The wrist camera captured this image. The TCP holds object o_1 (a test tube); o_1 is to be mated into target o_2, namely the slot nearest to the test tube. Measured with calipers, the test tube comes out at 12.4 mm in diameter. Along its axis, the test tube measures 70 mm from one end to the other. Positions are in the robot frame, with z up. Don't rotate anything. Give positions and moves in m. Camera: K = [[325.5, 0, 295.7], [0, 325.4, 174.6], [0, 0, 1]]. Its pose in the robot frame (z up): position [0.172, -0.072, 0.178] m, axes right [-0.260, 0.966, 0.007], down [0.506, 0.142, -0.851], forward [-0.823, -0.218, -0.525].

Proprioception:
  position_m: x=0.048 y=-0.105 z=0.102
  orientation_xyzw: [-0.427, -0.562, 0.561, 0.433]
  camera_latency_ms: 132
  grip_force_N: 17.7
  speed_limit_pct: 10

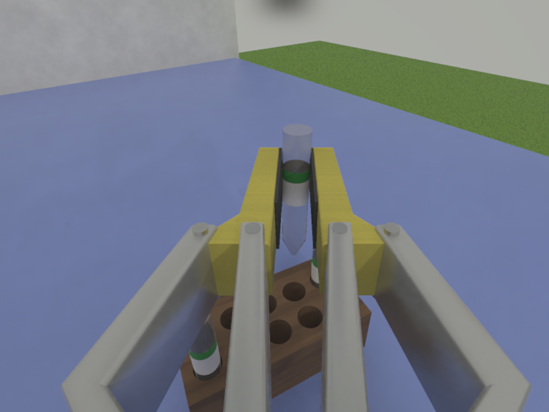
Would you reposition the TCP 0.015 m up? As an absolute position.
x=0.048 y=-0.105 z=0.117
